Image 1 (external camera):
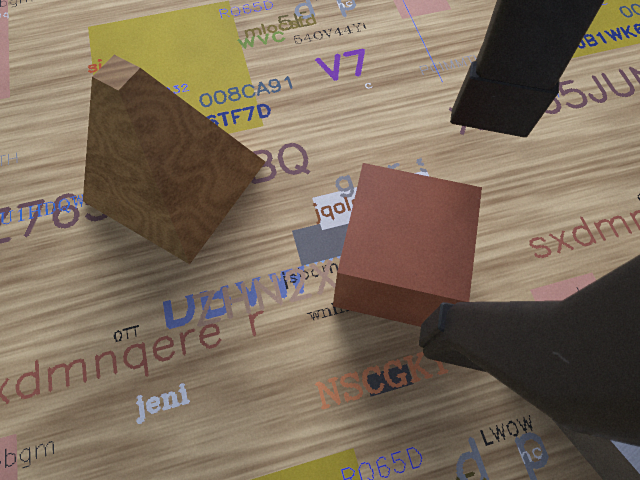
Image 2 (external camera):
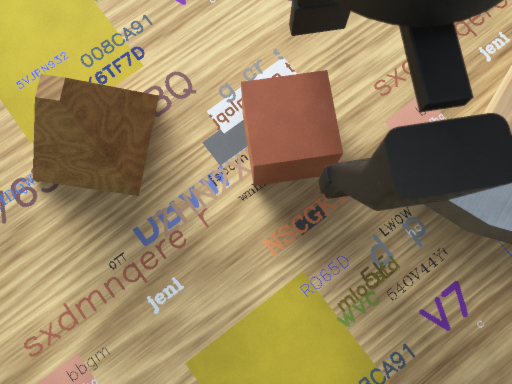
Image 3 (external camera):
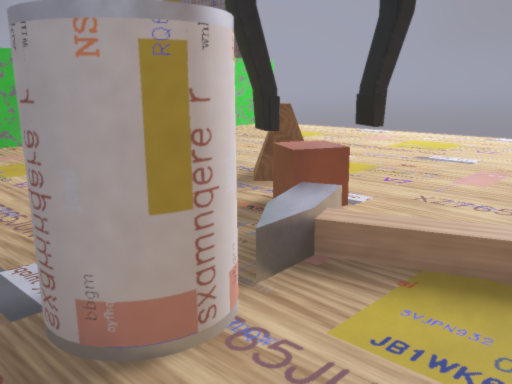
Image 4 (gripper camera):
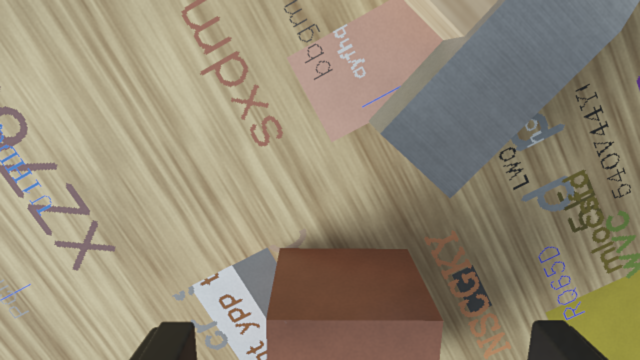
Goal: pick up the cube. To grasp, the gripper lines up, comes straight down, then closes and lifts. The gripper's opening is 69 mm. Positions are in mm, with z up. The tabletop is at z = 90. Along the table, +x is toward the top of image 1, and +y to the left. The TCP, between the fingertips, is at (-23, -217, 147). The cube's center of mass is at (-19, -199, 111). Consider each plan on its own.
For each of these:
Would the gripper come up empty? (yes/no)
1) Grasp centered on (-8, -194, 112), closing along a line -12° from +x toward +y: no
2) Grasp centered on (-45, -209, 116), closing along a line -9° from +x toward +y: yes
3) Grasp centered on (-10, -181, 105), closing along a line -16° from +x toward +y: no
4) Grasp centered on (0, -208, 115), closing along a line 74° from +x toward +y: no
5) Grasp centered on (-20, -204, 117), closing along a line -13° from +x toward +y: no
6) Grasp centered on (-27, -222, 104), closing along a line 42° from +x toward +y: yes
